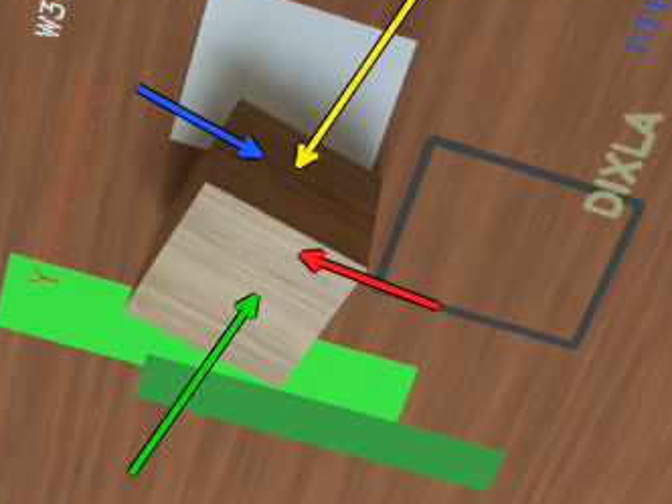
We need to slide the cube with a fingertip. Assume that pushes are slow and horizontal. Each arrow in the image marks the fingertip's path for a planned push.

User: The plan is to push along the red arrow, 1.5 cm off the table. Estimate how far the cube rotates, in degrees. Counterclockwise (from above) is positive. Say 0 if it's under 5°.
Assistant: 0
